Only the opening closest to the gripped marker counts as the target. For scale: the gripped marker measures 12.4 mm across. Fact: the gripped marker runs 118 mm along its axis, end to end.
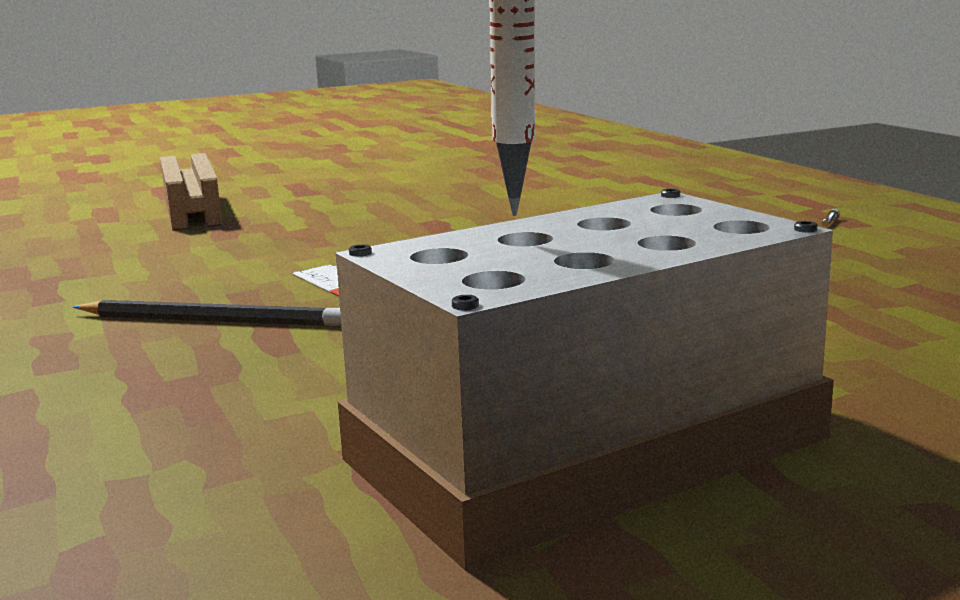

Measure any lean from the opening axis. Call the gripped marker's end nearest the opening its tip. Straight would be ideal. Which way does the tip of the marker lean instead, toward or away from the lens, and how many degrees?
Away from the lens, 3°
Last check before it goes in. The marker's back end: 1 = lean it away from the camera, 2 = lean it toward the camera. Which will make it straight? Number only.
1
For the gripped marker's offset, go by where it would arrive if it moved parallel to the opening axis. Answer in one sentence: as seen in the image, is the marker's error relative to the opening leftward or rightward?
Its error is leftward.
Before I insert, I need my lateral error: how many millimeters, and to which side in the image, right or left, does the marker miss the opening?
3 mm, left
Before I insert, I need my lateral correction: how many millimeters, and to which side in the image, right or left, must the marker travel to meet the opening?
3 mm, right
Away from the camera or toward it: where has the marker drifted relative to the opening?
Toward it
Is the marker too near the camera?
Yes
